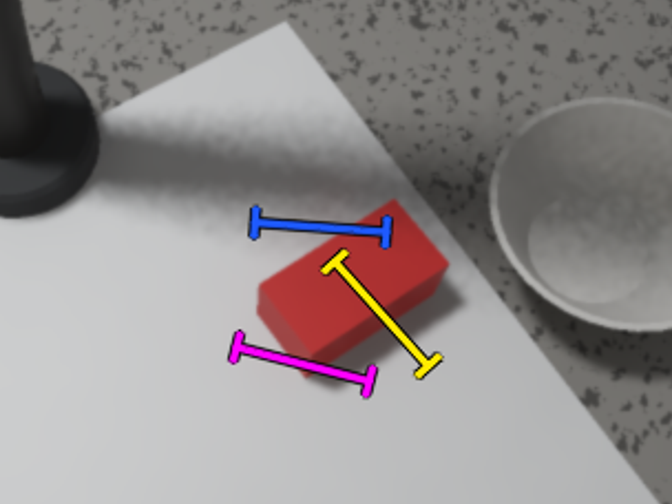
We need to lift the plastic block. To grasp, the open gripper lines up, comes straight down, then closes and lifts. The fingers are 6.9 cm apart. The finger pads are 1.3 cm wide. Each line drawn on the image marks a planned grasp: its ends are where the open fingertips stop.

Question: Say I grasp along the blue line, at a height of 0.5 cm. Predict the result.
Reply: A finger hits the plastic block on the way in.
